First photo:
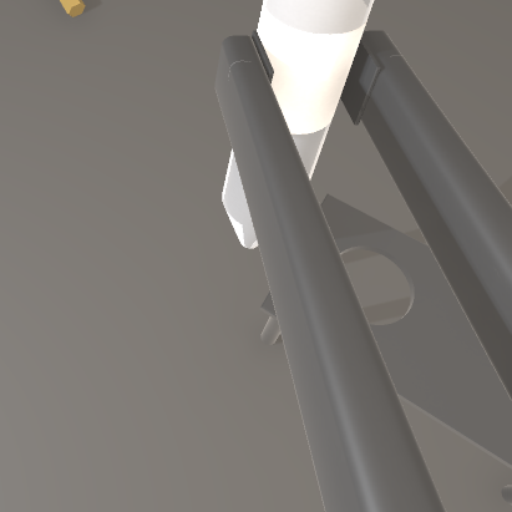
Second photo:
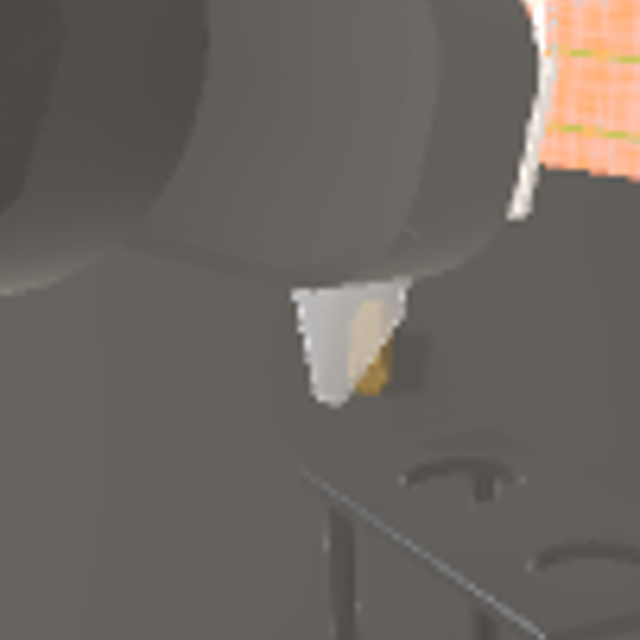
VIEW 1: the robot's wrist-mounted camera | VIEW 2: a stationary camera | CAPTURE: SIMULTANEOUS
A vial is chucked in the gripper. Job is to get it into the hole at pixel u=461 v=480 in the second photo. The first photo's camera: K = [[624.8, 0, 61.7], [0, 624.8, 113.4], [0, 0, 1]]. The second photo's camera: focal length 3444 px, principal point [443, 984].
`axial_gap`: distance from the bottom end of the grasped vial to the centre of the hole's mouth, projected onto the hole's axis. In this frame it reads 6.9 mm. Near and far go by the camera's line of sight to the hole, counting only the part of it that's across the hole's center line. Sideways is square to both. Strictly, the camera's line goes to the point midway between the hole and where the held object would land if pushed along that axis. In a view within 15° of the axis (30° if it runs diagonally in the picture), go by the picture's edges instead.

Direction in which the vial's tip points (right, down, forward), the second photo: [-0.21, 0.93, 0.31]
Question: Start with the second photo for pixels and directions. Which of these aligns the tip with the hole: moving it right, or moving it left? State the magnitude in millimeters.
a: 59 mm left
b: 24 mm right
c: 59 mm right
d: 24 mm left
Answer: b
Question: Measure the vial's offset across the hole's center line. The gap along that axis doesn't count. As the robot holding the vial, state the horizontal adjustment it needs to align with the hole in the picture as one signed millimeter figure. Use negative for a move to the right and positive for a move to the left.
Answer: -24 mm
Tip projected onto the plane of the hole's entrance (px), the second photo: [330, 435]
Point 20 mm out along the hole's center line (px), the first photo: [390, 261]
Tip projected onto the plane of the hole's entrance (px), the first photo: [246, 249]
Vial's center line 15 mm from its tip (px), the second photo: [344, 323]
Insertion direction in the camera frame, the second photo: [0.02, 0.86, 0.51]
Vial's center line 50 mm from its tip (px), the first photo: [285, 113]
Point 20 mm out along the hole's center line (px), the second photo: [459, 377]
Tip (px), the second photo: [328, 401]
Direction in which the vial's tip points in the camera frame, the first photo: [0.03, 0.74, 0.68]
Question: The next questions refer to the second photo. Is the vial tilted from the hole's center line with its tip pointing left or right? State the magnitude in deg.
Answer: Left, 13°
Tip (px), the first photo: [248, 241]
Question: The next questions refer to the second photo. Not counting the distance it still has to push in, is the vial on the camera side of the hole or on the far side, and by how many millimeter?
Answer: On the far side, 24 mm.
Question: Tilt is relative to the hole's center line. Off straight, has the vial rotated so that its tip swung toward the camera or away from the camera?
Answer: Toward the camera
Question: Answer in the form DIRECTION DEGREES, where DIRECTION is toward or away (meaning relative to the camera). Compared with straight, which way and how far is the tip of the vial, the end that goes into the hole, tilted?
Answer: toward 12
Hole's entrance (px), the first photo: [370, 284]
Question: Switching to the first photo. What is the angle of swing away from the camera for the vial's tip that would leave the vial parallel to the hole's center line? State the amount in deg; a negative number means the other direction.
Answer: 17
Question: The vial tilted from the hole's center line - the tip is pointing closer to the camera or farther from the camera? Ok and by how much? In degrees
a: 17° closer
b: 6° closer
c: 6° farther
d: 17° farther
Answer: a
